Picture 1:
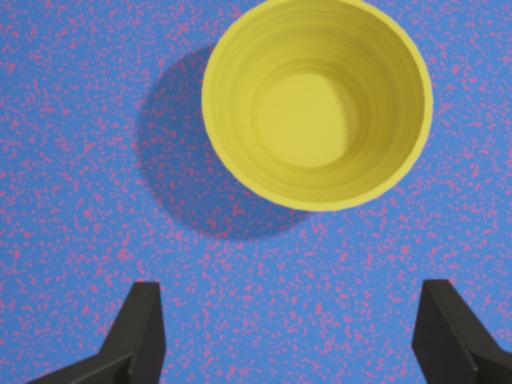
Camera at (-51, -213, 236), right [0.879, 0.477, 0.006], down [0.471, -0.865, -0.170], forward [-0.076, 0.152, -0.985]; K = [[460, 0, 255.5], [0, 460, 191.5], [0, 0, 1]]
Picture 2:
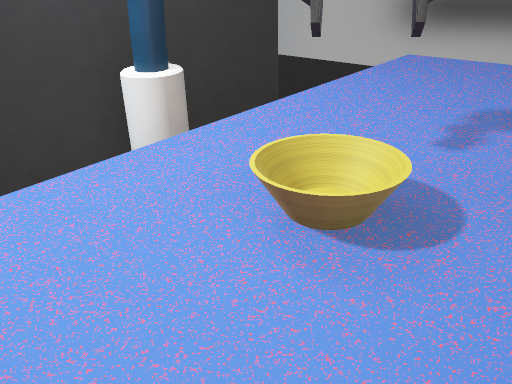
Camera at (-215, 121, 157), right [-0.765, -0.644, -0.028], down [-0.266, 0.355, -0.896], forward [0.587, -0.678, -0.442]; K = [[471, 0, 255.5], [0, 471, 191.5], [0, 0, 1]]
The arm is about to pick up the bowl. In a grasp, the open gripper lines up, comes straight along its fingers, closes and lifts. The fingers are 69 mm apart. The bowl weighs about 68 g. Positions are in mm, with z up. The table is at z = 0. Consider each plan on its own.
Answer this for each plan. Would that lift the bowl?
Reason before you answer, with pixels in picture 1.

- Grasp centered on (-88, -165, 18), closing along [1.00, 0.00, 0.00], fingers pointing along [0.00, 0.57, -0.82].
Open fingertips: (173, 114) and (296, 180)
Their height above the table: 18 mm
Way in: a finger hits the bowl at (284, 203).
Answer: No

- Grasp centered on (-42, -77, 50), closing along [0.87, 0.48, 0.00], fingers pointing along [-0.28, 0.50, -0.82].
Open fingertips: (340, 7) and (496, 6)
Their height above the table: 50 mm
Way in: clear.
Between the pads: nothing. They close 8 mm short of it.
Answer: No
